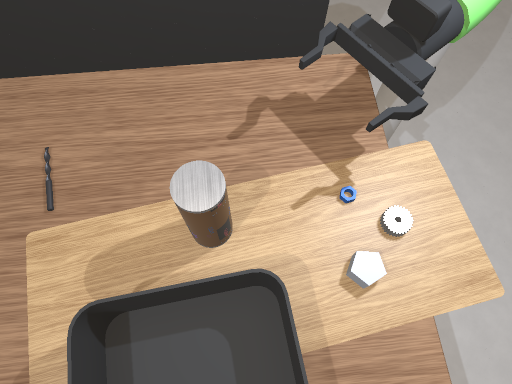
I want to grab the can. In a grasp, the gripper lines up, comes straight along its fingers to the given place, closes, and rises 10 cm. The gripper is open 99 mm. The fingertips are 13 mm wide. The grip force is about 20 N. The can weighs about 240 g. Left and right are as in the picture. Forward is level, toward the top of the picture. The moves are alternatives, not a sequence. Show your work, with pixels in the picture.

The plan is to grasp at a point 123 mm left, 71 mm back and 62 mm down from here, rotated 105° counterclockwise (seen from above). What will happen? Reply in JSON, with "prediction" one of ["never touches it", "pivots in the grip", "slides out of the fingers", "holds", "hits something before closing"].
Open fingertips: (193, 212) and (246, 148)
Their height above the table: 69 mm
Way in: a finger hits the can at (182, 203).
Answer: {"prediction": "hits something before closing"}

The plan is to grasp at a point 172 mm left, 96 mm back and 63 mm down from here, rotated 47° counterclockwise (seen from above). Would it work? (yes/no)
Open fingertips: (132, 197) and (220, 202)
Their height above the table: 68 mm
Way in: a finger hits the can at (221, 190).
Answer: no
